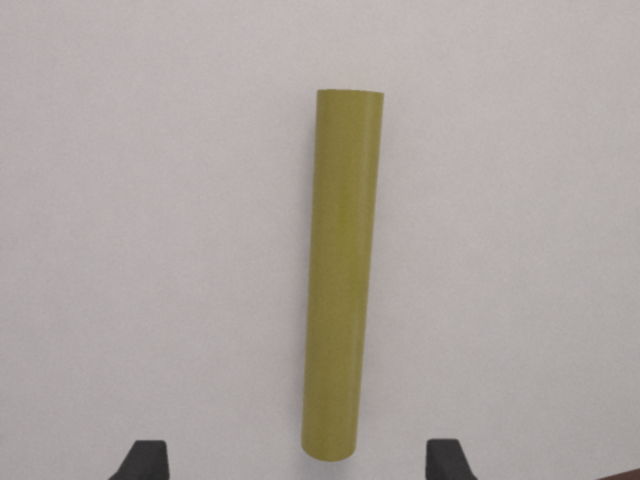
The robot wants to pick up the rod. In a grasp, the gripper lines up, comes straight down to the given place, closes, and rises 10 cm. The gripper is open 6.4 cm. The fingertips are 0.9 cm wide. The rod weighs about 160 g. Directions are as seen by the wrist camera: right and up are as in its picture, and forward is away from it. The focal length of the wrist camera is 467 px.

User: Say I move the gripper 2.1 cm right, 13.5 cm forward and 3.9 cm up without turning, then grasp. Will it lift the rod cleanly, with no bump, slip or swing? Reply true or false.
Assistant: true

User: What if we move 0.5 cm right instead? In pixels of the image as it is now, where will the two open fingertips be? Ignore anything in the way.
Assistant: [187, 459] and [444, 458]

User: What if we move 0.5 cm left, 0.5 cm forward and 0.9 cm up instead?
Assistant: [154, 415] and [400, 414]

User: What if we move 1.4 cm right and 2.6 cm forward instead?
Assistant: [240, 419] and [450, 418]

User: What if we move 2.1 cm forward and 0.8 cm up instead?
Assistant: [192, 396] and [408, 395]
